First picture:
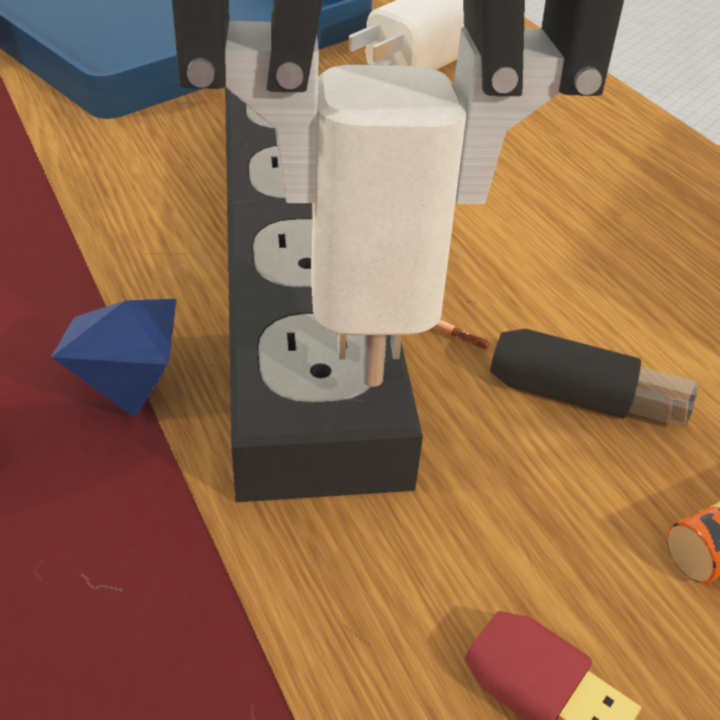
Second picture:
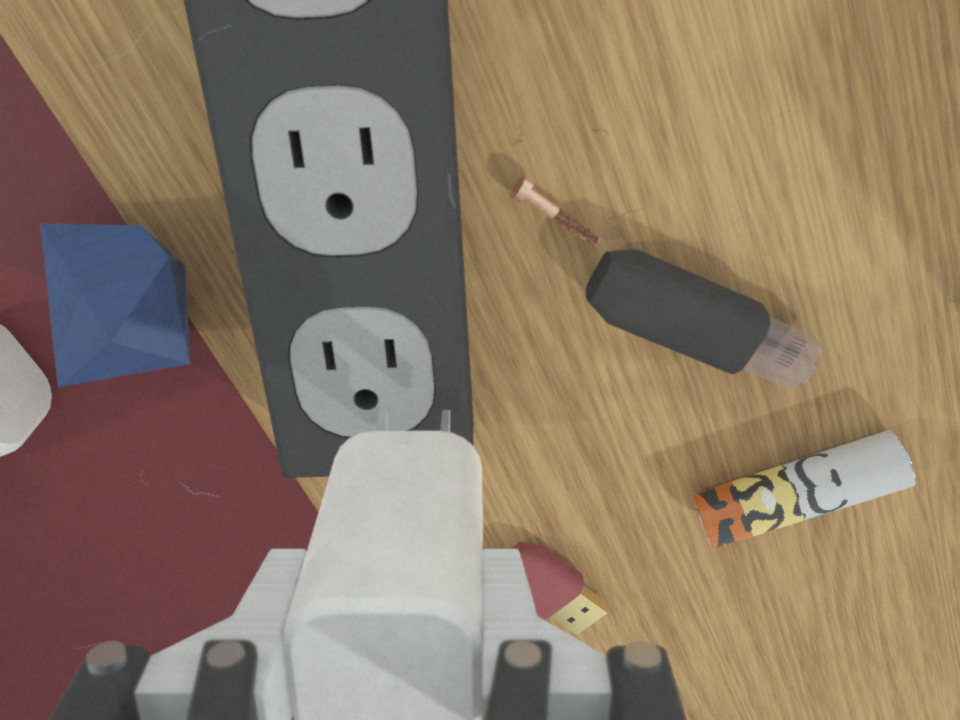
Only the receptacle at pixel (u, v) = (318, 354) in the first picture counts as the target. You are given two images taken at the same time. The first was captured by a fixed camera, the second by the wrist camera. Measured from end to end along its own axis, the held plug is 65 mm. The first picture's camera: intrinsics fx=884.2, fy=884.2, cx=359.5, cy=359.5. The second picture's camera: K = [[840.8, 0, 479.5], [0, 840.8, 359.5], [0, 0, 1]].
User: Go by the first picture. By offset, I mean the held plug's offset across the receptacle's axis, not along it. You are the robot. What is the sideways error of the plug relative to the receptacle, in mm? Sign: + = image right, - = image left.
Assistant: +12.3 mm

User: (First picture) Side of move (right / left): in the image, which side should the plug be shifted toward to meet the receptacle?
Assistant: Left

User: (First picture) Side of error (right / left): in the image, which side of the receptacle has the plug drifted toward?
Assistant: Right

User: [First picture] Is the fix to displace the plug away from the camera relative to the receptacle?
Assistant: Yes

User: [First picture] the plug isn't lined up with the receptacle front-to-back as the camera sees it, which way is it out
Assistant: forward, toward the camera

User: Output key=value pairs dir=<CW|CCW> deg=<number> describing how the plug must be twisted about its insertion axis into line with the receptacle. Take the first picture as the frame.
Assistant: dir=CCW deg=3

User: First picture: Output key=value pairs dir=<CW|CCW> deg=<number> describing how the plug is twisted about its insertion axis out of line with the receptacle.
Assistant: dir=CW deg=3

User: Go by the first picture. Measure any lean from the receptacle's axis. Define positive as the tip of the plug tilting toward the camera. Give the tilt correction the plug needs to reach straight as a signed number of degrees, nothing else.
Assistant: -6

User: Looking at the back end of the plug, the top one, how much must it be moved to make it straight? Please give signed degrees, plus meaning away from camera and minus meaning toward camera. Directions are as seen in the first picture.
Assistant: -6°
